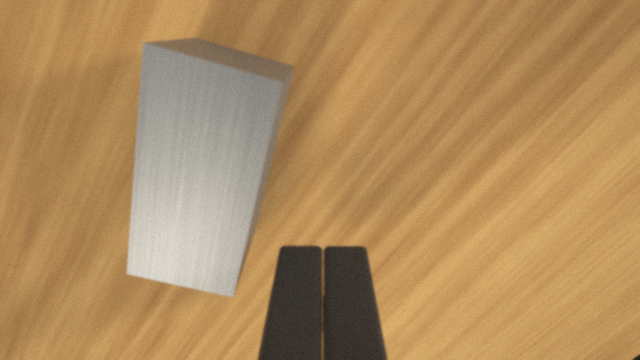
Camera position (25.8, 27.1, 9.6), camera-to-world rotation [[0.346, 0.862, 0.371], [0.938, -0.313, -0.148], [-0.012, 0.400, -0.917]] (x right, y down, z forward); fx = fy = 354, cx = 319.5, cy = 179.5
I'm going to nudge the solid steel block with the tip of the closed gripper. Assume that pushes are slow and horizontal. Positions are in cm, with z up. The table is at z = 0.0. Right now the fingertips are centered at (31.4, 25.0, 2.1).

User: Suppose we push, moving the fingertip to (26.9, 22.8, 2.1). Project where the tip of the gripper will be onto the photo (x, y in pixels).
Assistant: (160, 147)

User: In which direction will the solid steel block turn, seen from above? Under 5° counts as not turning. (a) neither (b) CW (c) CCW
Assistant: b

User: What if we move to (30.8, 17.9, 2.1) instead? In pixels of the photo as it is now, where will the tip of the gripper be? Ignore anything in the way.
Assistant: (81, 328)

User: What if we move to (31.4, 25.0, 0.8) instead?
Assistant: (323, 247)

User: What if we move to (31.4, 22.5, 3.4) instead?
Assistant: (223, 340)

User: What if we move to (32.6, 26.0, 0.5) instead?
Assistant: (366, 261)
